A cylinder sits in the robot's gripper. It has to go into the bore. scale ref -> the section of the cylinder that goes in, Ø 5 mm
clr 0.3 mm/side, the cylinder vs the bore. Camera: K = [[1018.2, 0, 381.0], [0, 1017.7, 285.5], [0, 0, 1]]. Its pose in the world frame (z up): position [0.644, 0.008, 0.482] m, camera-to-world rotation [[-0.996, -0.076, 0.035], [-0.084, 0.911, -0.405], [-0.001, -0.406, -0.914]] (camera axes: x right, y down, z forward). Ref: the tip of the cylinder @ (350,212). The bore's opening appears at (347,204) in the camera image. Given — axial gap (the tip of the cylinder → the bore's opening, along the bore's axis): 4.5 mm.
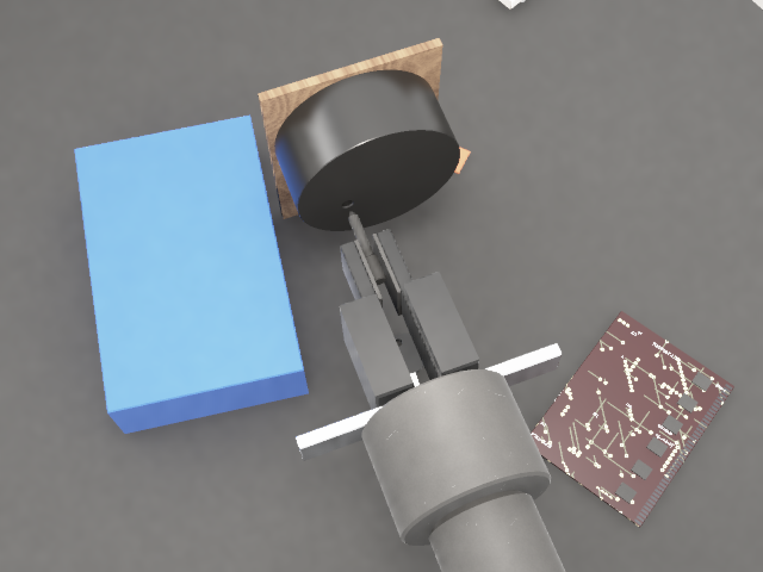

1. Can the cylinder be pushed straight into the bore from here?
Yes. It's lined up and straight, so push it straight in.
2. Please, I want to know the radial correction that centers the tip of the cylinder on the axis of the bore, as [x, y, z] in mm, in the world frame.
[0.0, 0.0, -0.1]
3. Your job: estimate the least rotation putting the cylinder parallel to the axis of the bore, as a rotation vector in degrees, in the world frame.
[0, 0, 0]
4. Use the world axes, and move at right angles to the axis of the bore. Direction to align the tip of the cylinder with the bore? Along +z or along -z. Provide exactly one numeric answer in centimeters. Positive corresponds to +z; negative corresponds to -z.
-0.01
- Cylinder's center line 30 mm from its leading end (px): (373,265)
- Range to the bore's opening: 48.3 cm
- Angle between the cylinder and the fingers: 5°
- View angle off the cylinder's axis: 63°
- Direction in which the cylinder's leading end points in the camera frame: [-0.35, -0.85, 0.38]
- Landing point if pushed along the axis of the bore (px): (347,204)
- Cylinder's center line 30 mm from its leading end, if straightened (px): (372,265)
